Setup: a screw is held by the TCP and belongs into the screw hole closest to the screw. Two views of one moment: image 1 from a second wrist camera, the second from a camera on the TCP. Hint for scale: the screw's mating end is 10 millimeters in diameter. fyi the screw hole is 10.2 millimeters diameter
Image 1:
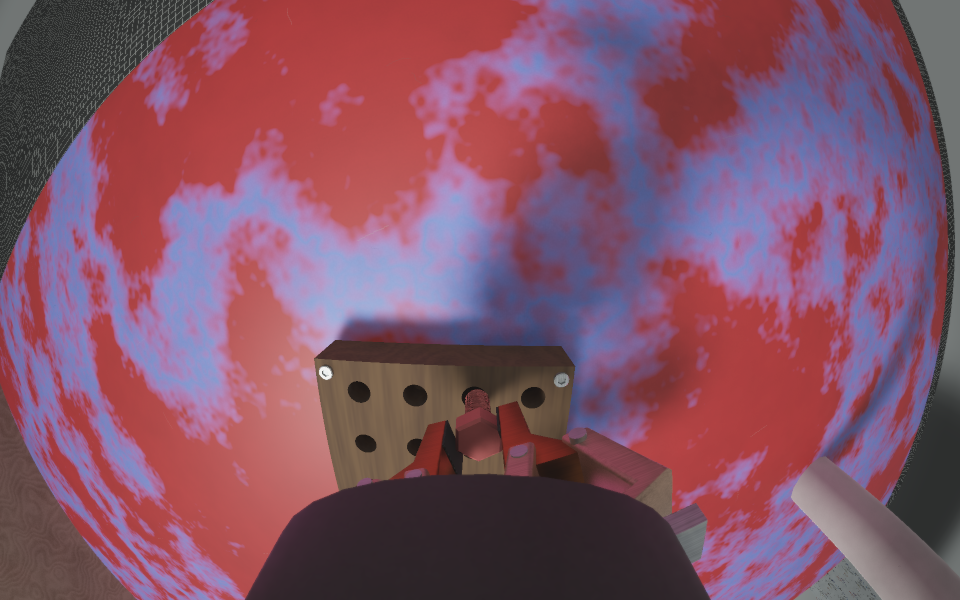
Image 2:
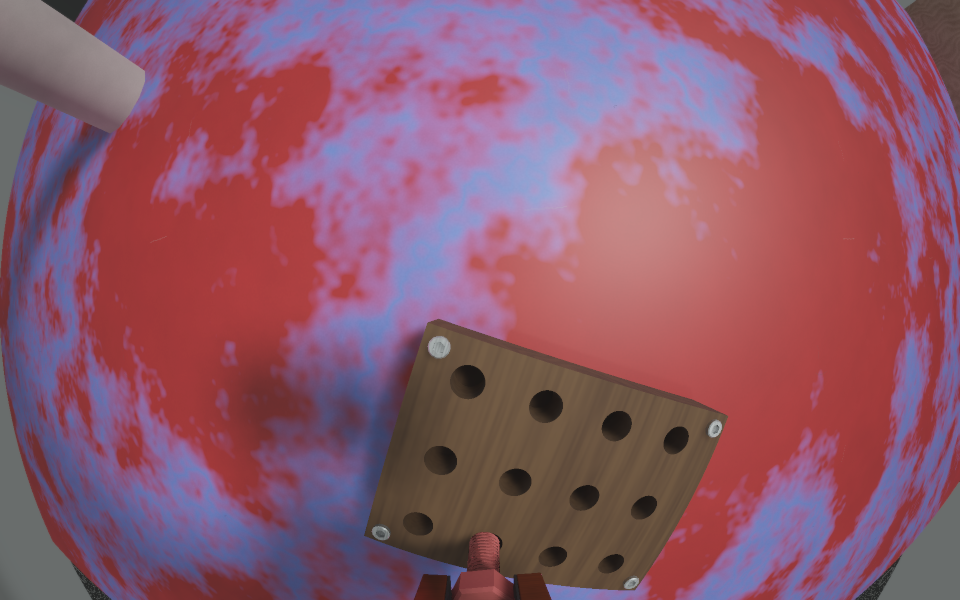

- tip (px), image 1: [477, 399]
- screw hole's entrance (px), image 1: [474, 397]
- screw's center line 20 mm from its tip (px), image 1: [478, 425]
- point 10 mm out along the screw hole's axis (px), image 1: [474, 409]
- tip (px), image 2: [484, 541]
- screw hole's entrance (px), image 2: [487, 543]
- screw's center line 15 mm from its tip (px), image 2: [483, 570]
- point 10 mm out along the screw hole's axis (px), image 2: [487, 562]
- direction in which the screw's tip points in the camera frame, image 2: [0.03, 0.00, 1.00]
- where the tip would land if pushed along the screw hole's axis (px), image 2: [484, 541]
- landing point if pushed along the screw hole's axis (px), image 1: [477, 399]
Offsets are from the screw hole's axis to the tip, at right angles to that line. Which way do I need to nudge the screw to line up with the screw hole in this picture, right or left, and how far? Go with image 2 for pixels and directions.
Right, 1.0 mm
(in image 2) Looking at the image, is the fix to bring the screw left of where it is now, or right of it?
The fix is to bring it right.
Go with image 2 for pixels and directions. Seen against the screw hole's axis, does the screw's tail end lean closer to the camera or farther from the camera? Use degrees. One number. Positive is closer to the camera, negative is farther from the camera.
-1
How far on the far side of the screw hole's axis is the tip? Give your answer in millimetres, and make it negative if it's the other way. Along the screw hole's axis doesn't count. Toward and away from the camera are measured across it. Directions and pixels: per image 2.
-1.1
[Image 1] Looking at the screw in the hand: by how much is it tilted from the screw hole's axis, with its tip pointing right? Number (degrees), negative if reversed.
-1
